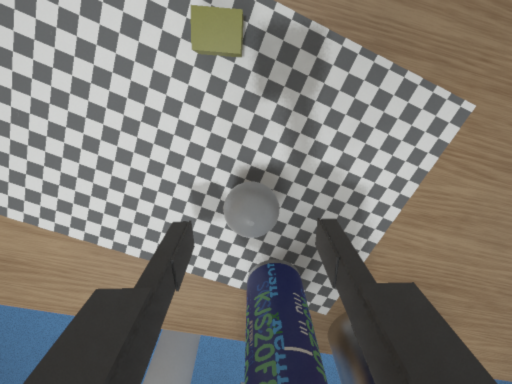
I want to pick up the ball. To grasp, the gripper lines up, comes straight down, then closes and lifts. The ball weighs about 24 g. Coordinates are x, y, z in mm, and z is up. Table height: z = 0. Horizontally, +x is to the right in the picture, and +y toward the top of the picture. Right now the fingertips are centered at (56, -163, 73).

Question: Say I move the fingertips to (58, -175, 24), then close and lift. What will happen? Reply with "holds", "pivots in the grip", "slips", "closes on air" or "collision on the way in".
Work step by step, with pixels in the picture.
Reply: Open fingertips: (211, 210) and (301, 209)
Their height above the table: 24 mm
Way in: clear.
The fingers overlap it by 19 mm from their tips.
Width at the pads: 41 mm
Once gripped, the pads press on it about 10° from head-on.
Weight: about 24 g
Center of mass: (251, 209), 1 mm horizontally from the middle of where it's gripped
The pads can hold that.
Answer: holds
